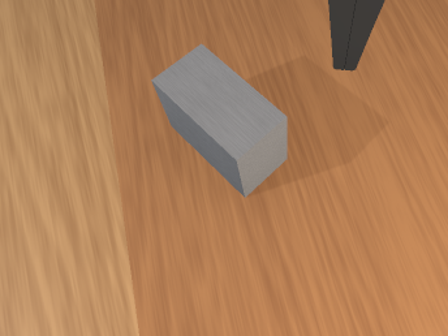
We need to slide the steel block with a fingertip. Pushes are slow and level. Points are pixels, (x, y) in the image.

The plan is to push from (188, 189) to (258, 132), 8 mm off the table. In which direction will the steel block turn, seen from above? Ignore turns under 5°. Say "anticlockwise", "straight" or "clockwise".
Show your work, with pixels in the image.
In the image, it goes mostly right.
The center of mass is at (223, 121). Projected to the push's height, it's at (227, 136).
The push's line passes below the center of mass.
Pushing right, below the center of mass, turns it counterclockwise.
Answer: anticlockwise
